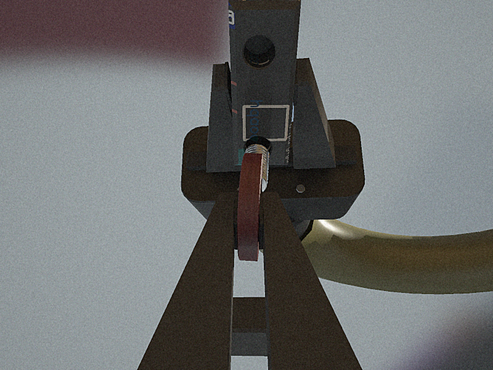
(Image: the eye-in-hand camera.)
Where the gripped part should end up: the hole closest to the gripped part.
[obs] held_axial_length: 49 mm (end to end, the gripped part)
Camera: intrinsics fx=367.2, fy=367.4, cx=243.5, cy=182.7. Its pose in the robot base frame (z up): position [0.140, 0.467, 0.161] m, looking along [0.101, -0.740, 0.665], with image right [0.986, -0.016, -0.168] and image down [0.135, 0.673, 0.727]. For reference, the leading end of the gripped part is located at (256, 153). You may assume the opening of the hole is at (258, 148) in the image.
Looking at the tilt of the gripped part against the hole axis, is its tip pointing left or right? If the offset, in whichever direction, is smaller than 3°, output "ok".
Right

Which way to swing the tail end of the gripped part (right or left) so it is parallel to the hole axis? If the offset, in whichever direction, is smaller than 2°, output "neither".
Right

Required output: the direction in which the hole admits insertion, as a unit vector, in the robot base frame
[0.00, -1.00, 0.06]

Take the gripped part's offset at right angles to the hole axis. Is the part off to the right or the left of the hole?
It's off to the left.

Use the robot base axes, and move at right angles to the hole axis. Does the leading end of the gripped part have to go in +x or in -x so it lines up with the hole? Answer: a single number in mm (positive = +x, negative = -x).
0

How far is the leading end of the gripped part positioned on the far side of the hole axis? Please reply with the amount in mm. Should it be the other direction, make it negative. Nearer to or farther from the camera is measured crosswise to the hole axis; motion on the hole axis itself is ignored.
1

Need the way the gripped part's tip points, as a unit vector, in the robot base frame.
[0.08, -1.00, 0.05]

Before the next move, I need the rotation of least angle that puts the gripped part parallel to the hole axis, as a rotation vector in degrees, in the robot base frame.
[0, 0, -4]
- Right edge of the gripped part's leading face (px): (268, 153)
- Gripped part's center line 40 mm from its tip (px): (249, 225)
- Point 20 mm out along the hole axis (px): (259, 179)
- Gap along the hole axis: 2 mm
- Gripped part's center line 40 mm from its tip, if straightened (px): (259, 226)
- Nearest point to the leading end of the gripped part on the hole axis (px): (258, 150)
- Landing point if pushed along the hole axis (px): (256, 151)
